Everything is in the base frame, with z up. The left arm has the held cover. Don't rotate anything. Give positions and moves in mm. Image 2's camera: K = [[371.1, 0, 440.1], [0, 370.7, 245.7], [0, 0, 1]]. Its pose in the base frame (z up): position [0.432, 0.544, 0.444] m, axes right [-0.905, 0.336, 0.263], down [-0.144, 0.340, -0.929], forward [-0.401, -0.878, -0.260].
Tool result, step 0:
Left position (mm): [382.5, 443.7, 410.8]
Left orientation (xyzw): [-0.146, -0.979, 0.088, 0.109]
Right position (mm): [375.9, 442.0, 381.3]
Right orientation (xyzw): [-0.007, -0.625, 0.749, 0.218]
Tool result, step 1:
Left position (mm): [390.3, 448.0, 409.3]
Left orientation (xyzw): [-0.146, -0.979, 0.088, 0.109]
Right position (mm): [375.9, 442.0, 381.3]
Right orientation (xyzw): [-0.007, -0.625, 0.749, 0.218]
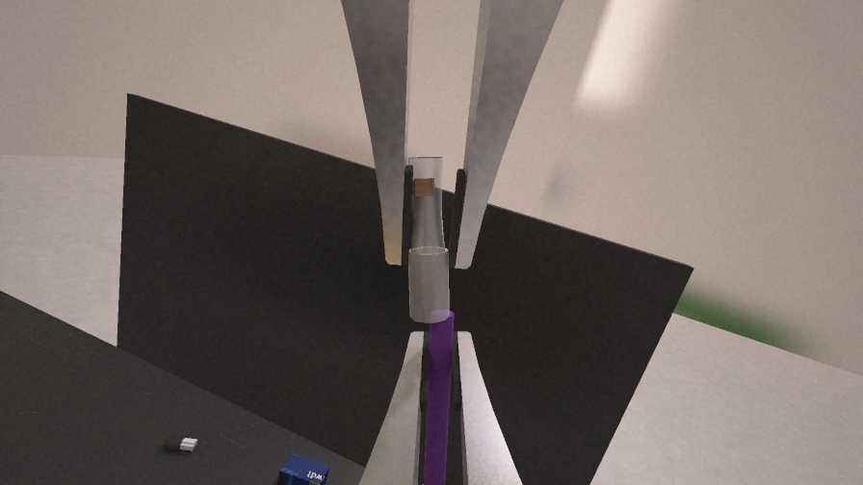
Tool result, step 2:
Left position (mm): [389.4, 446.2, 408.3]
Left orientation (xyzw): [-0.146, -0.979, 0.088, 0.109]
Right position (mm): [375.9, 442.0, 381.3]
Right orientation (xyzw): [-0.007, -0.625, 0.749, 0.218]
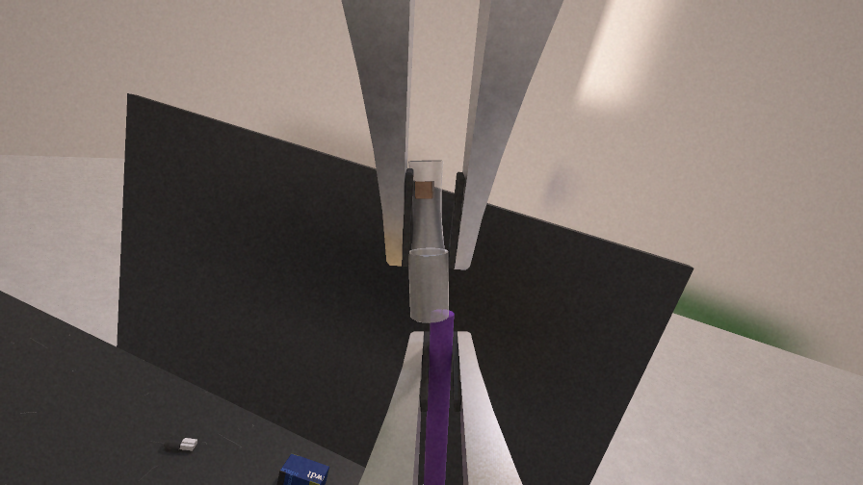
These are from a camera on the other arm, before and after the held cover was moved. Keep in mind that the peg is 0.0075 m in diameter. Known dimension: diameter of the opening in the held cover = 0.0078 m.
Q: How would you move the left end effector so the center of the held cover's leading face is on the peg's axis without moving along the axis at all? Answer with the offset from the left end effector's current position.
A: [-5.0, -2.2, 0.6]

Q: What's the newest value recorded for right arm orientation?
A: [-0.007, -0.625, 0.749, 0.218]
